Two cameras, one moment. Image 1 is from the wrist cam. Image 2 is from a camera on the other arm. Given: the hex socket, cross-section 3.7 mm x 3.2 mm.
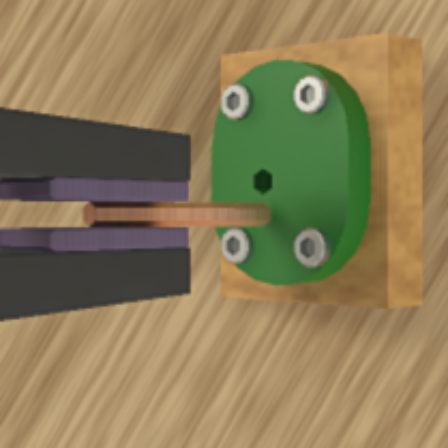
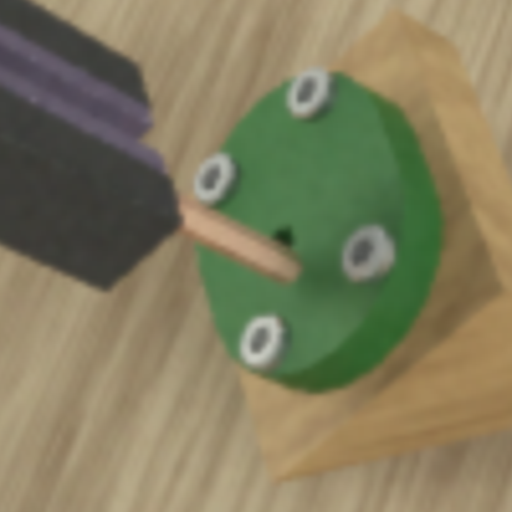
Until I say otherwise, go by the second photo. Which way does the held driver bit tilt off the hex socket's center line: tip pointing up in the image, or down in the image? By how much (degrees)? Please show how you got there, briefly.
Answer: Tip at [291, 269]
10 mm back along its center line: [212, 229]
If it were straight, that would be at [212, 229]
The difference has a component of 0.0 px up in the image
At about 11.43 px/mm, that's 0.0 / 11.43 = 0.0 mm
Its tail end leans asin(0.0 / 10) = 0° that way
Answer: 0 deg
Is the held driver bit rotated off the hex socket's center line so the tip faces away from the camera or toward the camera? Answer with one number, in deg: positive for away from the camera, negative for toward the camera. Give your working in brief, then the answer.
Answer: Tip at [291, 269]
10 mm back along its center line: [212, 229]
If it were straight, that would be at [212, 229]
The difference has a component of 0.0 px toward the camera
At about 6.92 px/mm, that's 0.0 / 6.92 = 0.0 mm
Its tail end leans asin(0.0 / 10) = 0° that way
Answer: 0
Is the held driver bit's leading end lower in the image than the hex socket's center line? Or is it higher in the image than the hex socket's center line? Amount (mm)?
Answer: Lower, 1.5 mm
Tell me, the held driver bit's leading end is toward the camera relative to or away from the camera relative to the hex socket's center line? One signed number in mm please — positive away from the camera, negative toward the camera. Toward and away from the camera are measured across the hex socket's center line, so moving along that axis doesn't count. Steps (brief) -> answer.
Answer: The second photo: tip at [291, 269], hex socket at [280, 245]
The first photo: tip at [264, 214], hex socket at [262, 181]
Let g be the gap along the axis, d the offset away from the second photo's camera, and s the offset downward in the second photo
s ≈ 1.5 mm
In the second photo it looks -1.9 mm out along the axis: 0.78 g + 0.62 d = -1.9
In the first photo it looks 4.6 mm across the axis (down is positive): -0.82 d + 0.58 s = 4.6
Solving: g = 1.2 mm, d = -4.5 mm
Answer: -4.5
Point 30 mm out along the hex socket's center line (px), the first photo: [108, 176]
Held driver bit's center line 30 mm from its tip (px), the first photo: [107, 214]
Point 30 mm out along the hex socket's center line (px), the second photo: [32, 118]
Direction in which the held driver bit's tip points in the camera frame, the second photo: [0.68, 0.34, 0.65]
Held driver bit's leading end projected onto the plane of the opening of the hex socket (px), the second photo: [300, 274]
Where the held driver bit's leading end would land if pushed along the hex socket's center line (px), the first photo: [269, 214]
